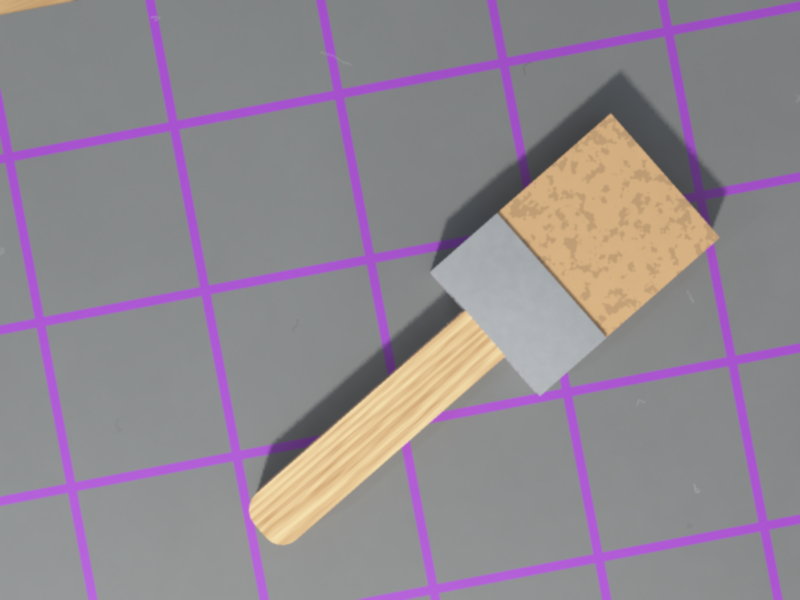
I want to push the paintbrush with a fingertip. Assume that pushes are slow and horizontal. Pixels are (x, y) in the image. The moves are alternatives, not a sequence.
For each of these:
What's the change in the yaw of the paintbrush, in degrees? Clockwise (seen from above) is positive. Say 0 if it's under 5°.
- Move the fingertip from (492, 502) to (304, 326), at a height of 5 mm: 37
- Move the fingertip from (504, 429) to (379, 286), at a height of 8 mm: 39
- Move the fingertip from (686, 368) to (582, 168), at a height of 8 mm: -34
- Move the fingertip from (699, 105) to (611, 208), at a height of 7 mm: 0
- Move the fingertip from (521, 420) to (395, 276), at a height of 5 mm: 40
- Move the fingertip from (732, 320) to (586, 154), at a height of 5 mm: -35
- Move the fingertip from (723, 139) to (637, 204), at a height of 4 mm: 0
